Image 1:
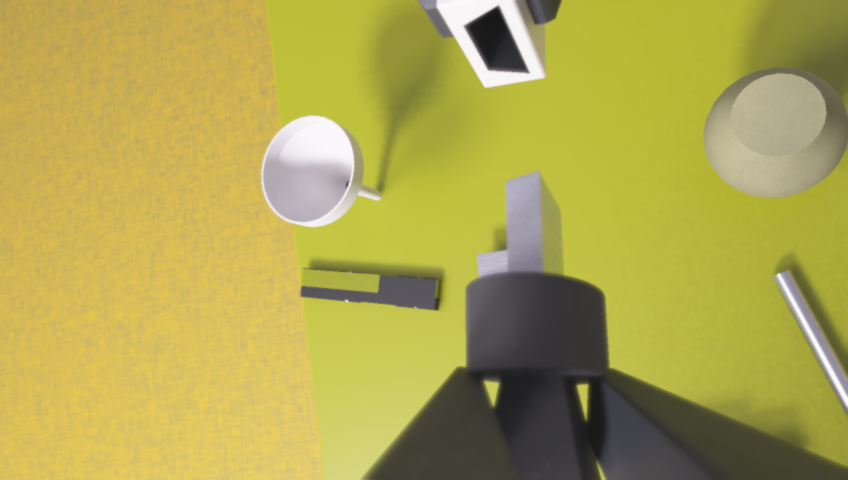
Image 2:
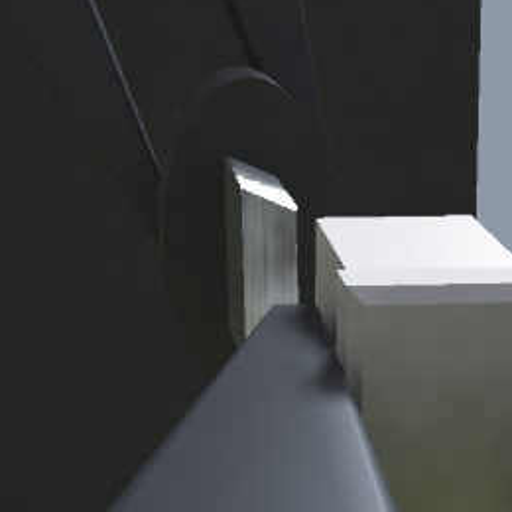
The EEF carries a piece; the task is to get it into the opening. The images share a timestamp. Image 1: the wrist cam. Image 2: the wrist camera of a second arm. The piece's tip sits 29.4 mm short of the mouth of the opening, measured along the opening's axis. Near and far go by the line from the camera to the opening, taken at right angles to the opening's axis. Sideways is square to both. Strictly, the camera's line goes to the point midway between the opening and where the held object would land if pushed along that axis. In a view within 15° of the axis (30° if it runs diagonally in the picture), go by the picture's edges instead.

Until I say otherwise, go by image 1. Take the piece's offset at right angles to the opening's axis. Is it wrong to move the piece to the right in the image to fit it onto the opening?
Yes
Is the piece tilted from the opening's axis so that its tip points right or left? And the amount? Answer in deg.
Left, 1.2 degrees
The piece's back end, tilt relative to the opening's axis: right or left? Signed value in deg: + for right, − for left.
1.2
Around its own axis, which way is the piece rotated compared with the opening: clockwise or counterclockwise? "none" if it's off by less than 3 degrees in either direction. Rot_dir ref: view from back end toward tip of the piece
none
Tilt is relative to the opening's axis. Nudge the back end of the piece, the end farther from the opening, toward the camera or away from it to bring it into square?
Toward the camera
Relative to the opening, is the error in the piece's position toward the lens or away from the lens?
Toward the lens
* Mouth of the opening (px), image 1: (495, 45)
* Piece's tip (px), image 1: (533, 192)
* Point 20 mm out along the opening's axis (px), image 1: (495, 145)
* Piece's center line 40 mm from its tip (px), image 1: (542, 444)
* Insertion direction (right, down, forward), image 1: [0.03, -0.95, 0.30]
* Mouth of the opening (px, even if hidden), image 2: (390, 381)
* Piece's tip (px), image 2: (270, 277)
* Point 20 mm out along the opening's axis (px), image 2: (347, 304)
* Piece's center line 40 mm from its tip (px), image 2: (232, 199)
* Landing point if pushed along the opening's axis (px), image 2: (312, 383)
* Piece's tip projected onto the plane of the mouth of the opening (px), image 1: (530, 39)
